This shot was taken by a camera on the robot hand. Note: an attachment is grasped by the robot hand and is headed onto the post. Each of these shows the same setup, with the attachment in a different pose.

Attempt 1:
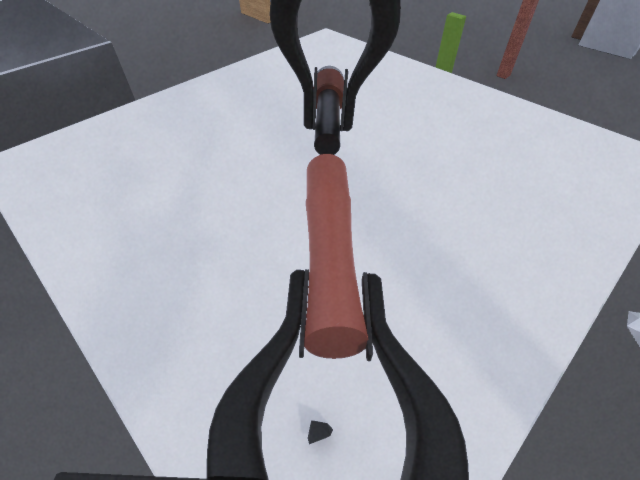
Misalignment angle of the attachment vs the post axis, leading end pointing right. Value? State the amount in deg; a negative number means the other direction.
-3
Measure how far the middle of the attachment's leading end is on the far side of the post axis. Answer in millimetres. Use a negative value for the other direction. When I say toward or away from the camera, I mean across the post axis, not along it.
1.5
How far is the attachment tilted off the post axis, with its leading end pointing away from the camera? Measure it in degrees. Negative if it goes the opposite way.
0

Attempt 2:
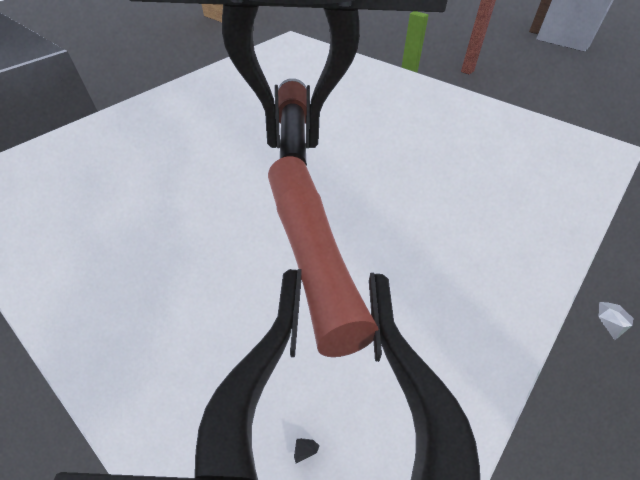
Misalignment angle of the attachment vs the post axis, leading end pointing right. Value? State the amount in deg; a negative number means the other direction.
-12
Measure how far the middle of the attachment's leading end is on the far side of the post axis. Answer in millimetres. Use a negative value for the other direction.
-0.7

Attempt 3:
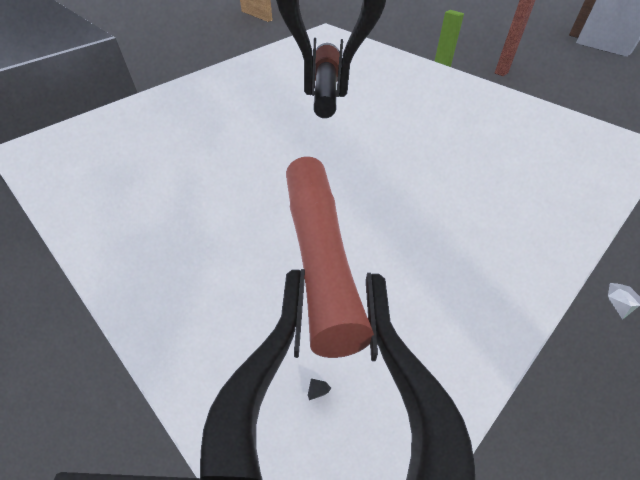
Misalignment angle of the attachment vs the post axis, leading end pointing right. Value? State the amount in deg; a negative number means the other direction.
-10
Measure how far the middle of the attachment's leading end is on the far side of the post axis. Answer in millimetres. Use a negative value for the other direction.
4.9
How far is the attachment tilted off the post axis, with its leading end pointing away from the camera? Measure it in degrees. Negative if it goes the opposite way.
2

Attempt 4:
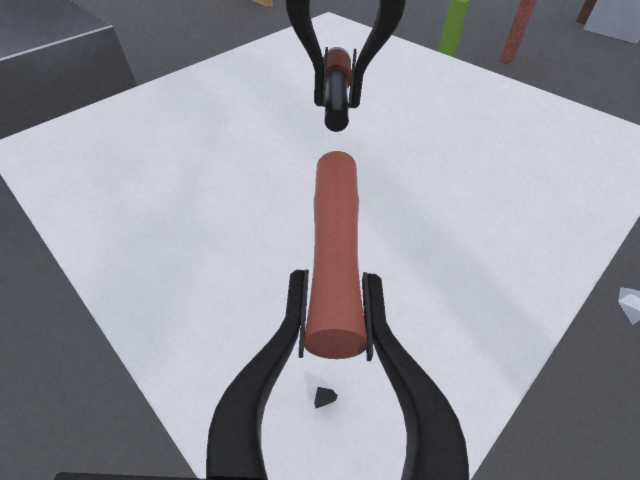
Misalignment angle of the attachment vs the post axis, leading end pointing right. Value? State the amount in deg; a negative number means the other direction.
0
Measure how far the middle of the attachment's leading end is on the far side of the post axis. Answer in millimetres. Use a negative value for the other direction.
0.1
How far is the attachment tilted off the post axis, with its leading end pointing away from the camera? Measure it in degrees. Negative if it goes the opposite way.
0

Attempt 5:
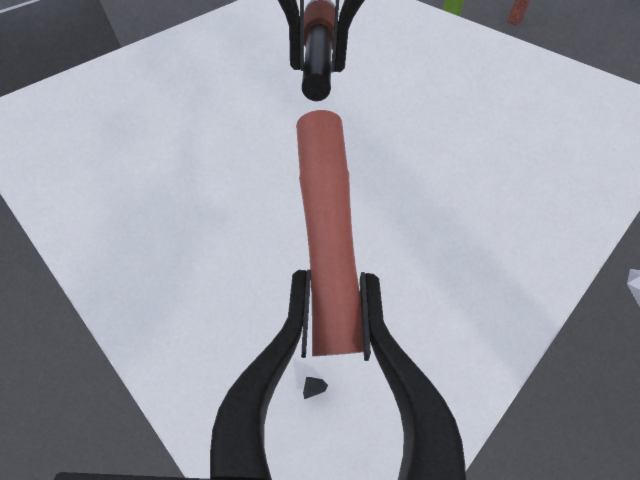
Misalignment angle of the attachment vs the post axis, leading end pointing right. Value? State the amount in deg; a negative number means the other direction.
-7
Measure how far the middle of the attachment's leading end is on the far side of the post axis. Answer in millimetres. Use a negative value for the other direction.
0.0
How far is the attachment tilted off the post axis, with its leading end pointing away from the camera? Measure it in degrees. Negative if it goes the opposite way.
-19

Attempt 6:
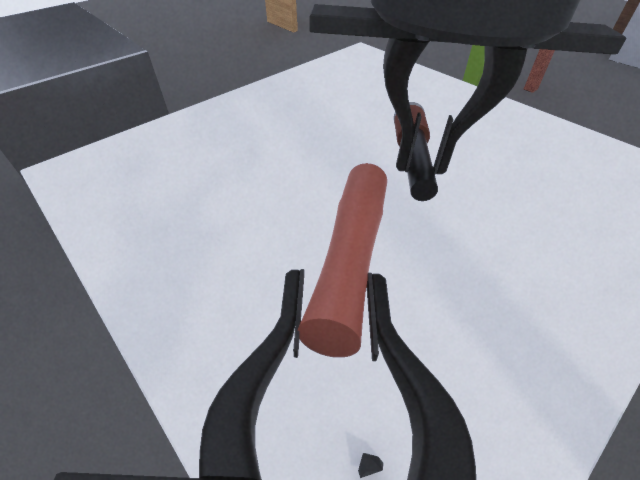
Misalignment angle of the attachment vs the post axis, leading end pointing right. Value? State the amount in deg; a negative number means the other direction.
8
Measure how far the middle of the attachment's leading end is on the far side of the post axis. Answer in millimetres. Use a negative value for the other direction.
-13.2
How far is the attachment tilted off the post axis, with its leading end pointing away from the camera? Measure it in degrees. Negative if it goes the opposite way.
5

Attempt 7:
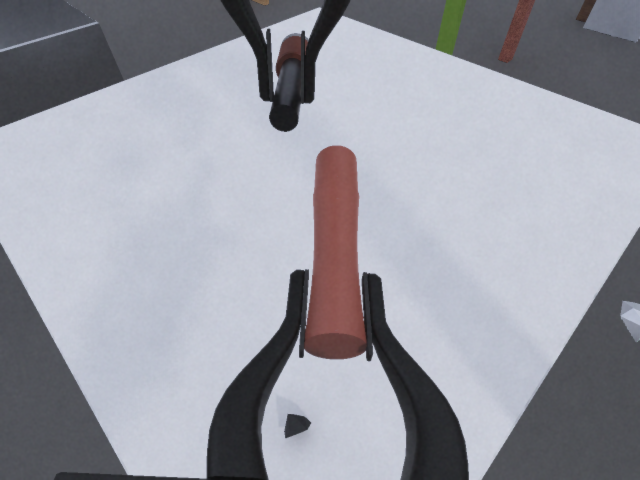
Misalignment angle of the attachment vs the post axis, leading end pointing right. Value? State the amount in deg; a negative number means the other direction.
0
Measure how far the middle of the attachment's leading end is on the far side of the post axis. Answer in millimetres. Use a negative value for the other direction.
11.7
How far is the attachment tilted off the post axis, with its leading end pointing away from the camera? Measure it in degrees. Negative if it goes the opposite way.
-3

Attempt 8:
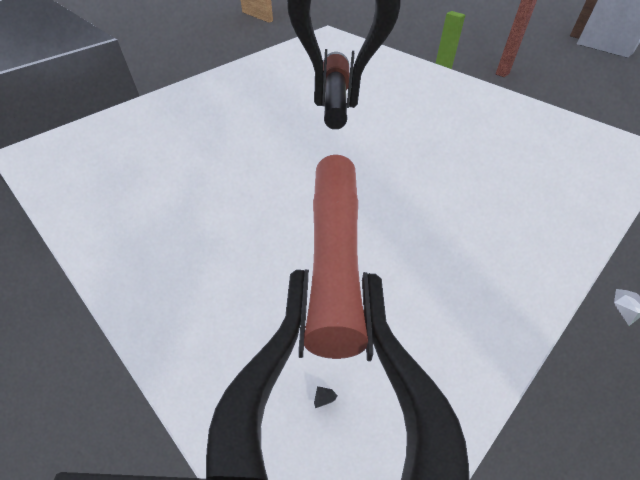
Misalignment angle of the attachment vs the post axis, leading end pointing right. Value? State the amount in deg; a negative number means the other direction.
0
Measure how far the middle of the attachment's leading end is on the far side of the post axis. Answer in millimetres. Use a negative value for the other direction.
0.0
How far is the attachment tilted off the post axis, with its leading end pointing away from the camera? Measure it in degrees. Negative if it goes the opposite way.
0
